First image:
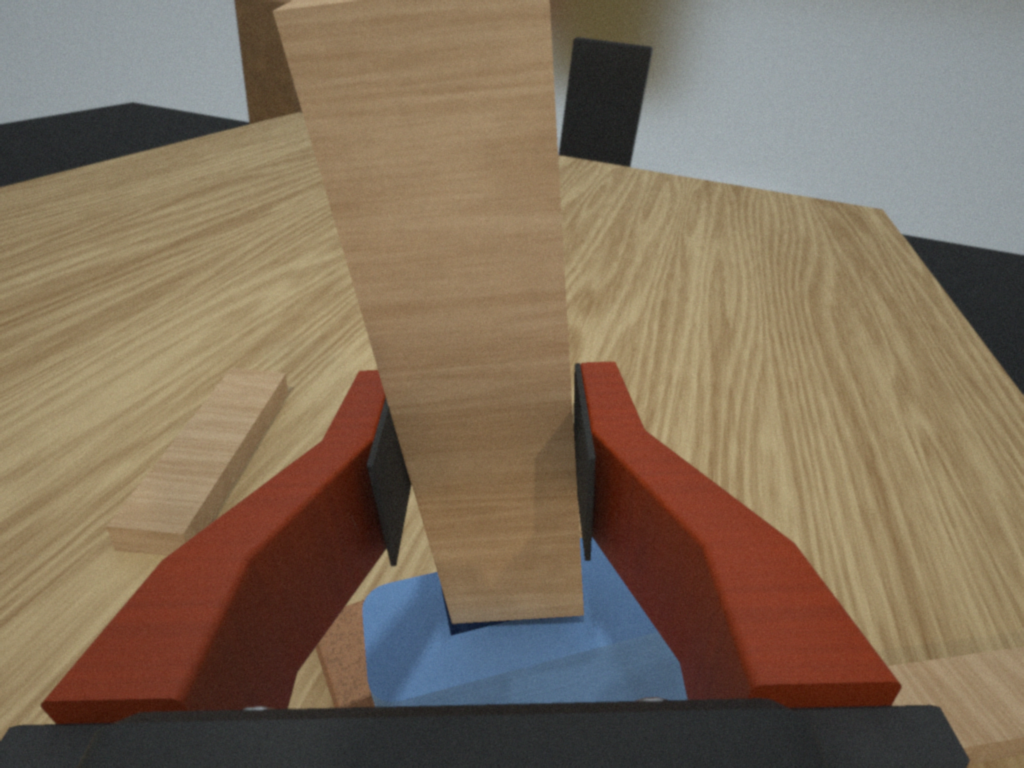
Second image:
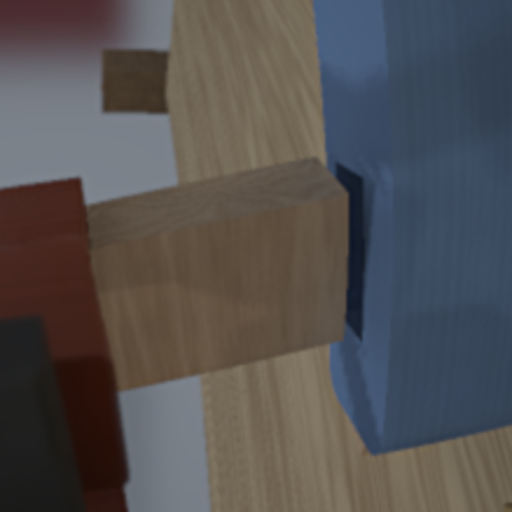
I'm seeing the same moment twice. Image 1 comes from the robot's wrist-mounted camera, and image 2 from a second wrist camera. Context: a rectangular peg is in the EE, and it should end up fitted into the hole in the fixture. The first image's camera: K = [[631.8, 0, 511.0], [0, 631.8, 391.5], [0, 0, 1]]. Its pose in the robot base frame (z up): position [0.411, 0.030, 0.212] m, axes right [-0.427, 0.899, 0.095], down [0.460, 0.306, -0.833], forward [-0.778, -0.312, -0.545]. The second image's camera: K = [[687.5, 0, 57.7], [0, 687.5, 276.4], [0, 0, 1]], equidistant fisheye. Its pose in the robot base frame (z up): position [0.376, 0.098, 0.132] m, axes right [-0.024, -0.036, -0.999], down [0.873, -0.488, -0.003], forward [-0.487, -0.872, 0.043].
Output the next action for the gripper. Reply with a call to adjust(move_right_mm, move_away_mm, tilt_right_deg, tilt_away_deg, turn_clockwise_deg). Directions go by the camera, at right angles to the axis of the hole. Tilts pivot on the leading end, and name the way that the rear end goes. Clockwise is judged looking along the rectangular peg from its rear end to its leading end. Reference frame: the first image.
adjust(-2.6, 3.1, 4, 3, -15)
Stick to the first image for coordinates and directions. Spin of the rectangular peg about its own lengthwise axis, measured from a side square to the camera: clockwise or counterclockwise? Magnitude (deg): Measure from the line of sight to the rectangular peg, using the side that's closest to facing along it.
7.7° clockwise
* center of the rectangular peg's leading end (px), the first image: [517, 593]
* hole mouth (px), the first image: [507, 596]
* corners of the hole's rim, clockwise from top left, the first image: [441, 588], [557, 560], [575, 604], [450, 635]
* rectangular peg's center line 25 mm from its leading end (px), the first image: [506, 526]
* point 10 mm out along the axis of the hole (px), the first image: [505, 569]
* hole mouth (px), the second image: [350, 251]
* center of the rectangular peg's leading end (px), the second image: [332, 250]
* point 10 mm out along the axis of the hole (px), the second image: [299, 258]
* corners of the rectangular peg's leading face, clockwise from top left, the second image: [316, 156], [348, 194], [343, 340], [318, 295]
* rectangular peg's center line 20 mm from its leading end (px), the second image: [225, 274]
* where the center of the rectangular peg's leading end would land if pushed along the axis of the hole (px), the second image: [357, 247]
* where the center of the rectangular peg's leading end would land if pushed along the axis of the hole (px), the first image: [518, 605]
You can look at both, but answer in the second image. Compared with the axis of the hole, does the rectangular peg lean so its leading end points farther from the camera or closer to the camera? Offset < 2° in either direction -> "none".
none
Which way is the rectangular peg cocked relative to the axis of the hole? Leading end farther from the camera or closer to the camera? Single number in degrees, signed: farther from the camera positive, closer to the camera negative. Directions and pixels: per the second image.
0.8
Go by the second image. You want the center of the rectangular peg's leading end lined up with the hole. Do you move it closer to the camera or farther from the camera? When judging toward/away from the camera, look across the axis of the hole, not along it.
farther
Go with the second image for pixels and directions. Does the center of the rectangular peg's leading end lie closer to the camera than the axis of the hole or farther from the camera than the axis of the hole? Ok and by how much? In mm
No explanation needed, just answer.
4.0 mm closer
